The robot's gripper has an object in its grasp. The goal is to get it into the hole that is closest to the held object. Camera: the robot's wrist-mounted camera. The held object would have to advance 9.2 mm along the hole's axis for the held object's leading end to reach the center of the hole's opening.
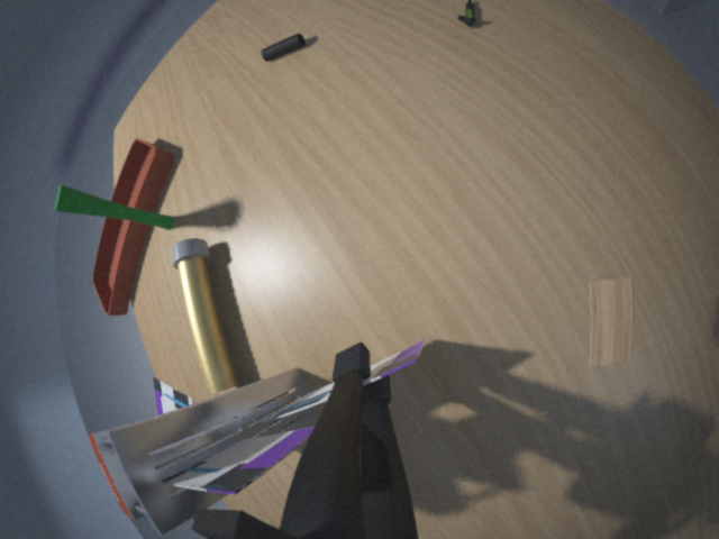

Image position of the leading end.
(287, 406)
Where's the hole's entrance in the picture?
(276, 409)
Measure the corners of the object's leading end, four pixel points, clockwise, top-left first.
(262, 421), (307, 393), (307, 395), (262, 422)
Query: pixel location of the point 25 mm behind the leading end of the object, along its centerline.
(320, 394)
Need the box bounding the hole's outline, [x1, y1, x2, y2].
[247, 395, 300, 426]
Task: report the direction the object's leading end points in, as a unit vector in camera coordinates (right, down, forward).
[-0.84, 0.50, 0.21]
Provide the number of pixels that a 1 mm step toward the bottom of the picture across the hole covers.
1.6
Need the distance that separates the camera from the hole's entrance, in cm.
18.1 cm
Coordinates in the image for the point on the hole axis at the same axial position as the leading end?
(287, 406)
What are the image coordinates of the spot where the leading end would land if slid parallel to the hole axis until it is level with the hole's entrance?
(276, 409)
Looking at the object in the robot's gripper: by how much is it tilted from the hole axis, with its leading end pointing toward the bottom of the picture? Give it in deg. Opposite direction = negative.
4
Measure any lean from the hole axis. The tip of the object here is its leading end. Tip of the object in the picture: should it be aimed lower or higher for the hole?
higher
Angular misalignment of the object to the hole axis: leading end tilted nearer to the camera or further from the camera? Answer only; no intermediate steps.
nearer
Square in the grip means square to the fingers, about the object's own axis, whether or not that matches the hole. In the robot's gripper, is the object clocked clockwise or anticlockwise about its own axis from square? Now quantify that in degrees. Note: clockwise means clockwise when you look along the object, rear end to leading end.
30 deg clockwise
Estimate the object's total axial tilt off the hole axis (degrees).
5
